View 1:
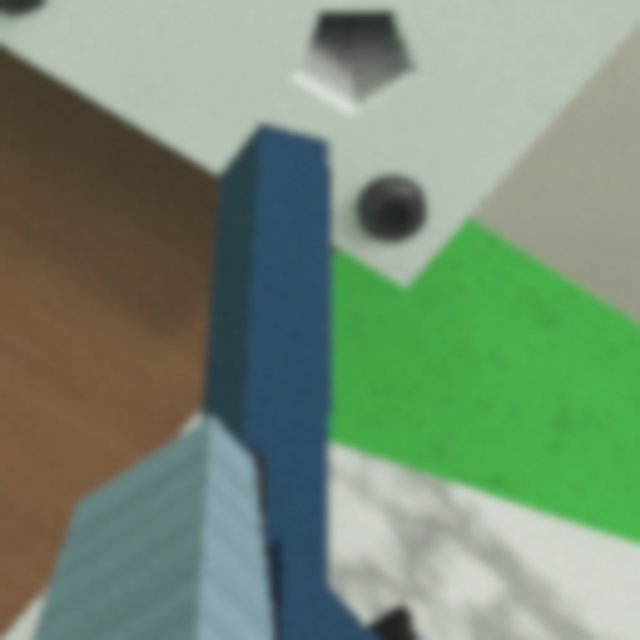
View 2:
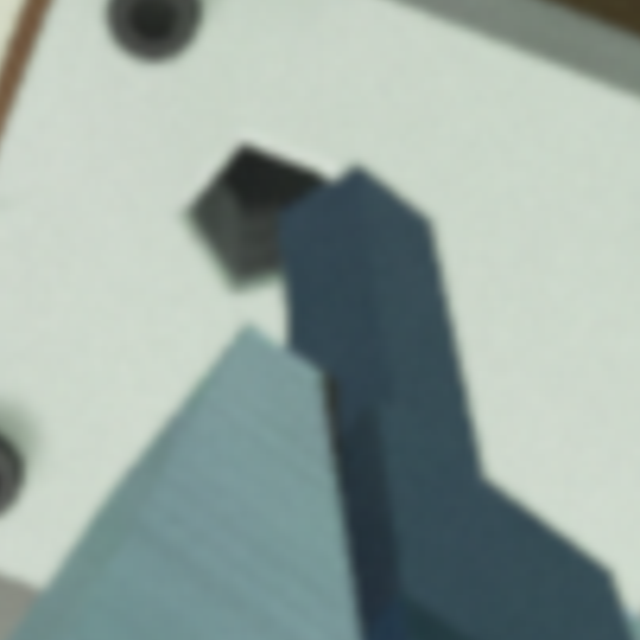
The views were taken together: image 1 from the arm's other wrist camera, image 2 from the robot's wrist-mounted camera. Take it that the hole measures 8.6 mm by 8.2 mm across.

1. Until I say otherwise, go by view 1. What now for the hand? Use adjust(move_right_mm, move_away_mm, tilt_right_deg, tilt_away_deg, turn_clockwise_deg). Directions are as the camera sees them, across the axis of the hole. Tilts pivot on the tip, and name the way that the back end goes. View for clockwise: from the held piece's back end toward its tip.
adjust(5.7, -0.8, 2, 1, -17)
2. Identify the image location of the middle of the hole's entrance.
[355, 58]
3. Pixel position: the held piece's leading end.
[281, 168]
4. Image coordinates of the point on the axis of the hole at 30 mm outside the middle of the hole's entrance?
[371, 296]
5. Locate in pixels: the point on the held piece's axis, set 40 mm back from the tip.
[267, 542]
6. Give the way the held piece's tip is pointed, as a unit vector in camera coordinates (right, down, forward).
[0.01, -0.34, 0.94]
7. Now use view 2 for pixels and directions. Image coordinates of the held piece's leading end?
[354, 238]
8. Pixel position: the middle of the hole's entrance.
[262, 216]
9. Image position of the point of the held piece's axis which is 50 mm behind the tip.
[400, 596]
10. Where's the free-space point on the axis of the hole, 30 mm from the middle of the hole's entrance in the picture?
[249, 377]
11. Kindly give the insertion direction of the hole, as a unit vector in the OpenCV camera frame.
[-0.01, -0.33, 0.94]
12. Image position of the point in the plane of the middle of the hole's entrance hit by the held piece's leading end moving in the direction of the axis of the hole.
[353, 175]
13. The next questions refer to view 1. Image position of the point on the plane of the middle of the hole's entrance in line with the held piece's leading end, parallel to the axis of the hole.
[279, 71]
